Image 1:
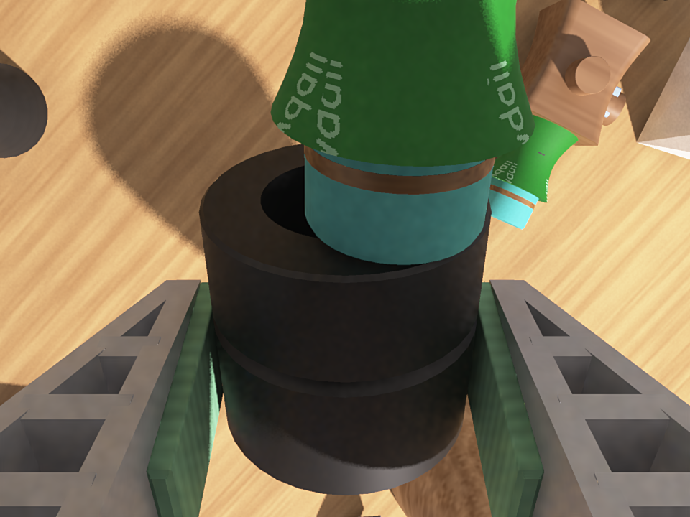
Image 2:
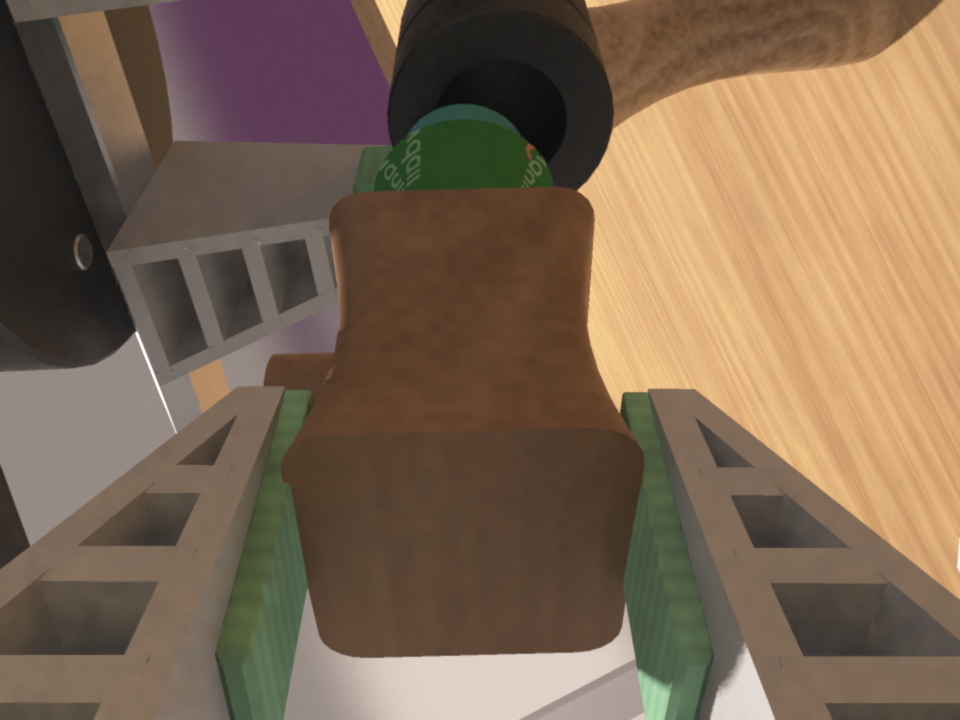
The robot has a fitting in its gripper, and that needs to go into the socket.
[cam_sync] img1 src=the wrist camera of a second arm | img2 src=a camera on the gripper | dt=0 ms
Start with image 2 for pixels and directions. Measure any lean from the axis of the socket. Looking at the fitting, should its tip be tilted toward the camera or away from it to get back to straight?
away
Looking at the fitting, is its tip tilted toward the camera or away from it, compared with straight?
toward
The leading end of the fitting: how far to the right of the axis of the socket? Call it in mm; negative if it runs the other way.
-4.5
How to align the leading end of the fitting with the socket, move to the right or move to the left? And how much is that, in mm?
Right, 4.5 mm
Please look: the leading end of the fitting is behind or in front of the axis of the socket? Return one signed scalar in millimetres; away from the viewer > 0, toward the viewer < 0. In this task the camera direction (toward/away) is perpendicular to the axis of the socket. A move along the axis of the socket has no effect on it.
4.5
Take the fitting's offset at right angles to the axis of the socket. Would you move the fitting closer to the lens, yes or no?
Yes
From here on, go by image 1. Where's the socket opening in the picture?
(345, 196)
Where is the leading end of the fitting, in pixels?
(393, 218)
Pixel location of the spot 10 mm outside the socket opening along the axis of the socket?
(345, 92)
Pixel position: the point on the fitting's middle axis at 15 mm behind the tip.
(406, 44)
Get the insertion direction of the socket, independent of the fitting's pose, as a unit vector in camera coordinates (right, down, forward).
[0.00, 0.84, 0.54]
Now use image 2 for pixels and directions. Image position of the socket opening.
(500, 123)
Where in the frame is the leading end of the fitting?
(463, 160)
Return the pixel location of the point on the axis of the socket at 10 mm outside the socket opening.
(503, 163)
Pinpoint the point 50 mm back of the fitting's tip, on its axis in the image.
(466, 463)
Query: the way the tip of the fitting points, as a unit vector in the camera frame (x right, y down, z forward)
[-0.02, -0.65, 0.76]
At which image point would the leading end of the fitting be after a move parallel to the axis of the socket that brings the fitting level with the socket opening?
(463, 159)
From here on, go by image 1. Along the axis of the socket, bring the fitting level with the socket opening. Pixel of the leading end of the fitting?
(393, 221)
